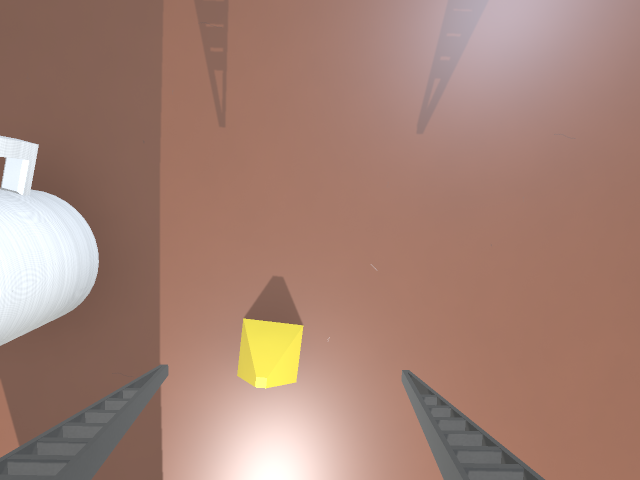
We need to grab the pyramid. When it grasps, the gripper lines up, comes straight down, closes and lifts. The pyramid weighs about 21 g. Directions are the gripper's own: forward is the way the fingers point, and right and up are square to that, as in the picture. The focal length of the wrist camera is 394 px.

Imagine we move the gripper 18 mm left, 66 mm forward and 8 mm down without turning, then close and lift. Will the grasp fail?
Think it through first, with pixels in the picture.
Open fingertips: (180, 331) and (344, 335)
Their height above the table: 23 mm
Way in: clear.
Between the pads: nothing. They close 6 mm to the side of it.
Answer: Yes

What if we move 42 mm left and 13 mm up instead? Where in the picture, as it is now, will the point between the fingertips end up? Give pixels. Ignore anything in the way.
(179, 339)

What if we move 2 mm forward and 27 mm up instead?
(287, 304)

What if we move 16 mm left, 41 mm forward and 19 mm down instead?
(259, 371)

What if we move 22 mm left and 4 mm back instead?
(228, 376)

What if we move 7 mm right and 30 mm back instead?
(300, 415)

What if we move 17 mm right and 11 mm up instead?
(329, 346)

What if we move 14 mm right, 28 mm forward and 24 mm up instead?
(320, 297)
